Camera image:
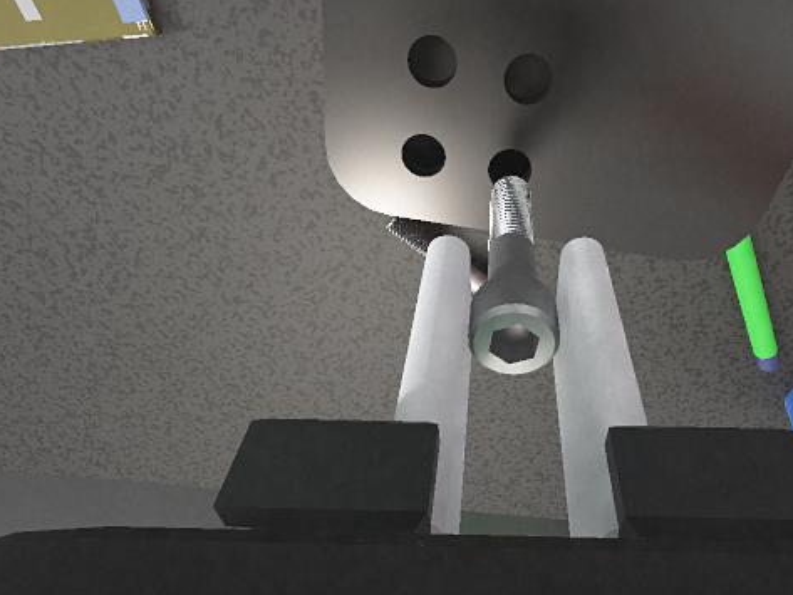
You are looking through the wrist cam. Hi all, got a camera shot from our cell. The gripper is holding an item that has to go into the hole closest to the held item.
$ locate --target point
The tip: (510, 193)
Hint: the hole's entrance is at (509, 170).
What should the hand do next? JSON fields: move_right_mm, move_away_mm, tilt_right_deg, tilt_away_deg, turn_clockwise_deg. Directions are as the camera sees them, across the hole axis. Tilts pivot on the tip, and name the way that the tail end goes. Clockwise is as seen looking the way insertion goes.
{"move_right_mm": -0.1, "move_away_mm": 0.0, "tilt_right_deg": 0, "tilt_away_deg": 0, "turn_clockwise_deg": 0}
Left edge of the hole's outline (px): (488, 171)
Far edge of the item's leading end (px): (511, 210)
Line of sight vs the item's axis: 25 degrees
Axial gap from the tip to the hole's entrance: 11.4 mm
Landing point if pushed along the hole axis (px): (510, 170)
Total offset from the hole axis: 0.1 mm
